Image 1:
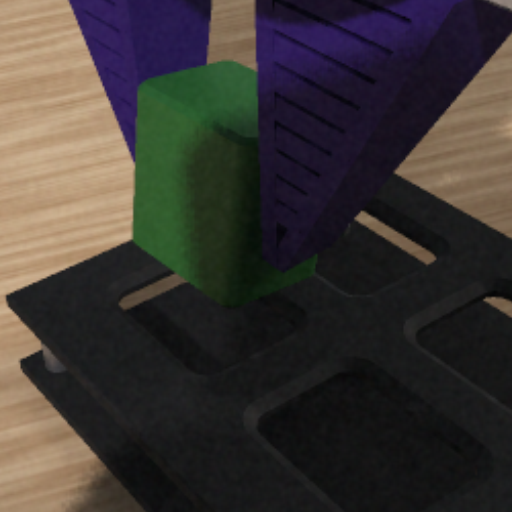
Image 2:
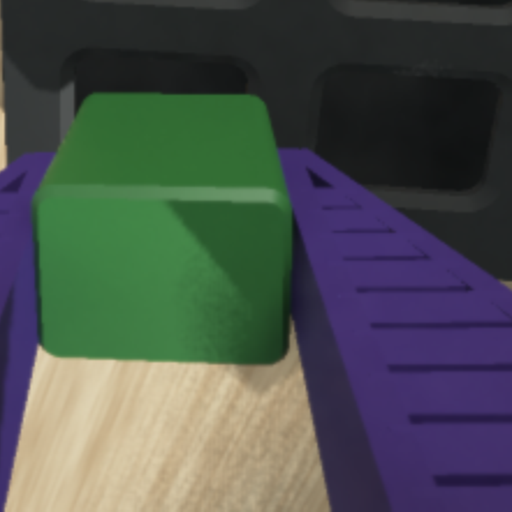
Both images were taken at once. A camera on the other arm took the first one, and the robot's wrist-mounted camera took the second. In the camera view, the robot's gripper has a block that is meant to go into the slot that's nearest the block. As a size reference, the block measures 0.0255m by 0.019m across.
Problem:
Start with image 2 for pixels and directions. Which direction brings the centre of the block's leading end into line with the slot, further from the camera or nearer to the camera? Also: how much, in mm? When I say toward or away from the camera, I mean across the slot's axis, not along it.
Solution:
further, 2 mm
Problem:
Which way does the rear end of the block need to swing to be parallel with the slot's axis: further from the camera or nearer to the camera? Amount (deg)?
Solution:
further, 8°
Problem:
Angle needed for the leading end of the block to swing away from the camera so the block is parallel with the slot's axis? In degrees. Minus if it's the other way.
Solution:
-8
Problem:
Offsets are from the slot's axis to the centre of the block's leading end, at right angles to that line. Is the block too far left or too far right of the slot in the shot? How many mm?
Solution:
Right, 3 mm
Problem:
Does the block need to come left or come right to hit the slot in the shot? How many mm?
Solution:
Left, 3 mm
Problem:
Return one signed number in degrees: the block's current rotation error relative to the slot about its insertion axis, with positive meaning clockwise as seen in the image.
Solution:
-3
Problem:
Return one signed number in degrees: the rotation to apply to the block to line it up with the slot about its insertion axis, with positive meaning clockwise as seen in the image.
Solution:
3
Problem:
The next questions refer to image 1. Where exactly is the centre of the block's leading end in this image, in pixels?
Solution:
(220, 259)
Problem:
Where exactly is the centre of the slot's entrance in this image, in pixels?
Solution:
(204, 306)
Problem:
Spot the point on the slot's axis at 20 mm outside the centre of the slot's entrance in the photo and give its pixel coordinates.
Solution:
(201, 204)
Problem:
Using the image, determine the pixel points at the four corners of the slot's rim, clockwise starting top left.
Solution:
(109, 291), (206, 247), (304, 322), (201, 375)
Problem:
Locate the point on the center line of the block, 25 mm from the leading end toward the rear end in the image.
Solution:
(237, 107)
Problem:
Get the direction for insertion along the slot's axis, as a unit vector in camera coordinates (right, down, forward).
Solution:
[0.08, 0.71, 0.70]
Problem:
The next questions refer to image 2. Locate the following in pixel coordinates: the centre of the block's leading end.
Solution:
(174, 156)
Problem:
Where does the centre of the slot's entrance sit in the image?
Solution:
(158, 123)
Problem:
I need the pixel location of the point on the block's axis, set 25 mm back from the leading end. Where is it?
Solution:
(161, 270)
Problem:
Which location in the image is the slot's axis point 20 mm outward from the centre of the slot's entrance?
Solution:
(146, 207)
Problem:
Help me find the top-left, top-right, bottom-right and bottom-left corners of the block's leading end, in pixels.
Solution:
(88, 96), (260, 99), (258, 215), (91, 211)
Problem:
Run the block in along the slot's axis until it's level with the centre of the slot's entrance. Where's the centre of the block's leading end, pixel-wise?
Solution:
(177, 116)
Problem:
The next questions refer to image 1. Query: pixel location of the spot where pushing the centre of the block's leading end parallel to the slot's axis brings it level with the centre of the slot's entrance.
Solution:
(221, 311)
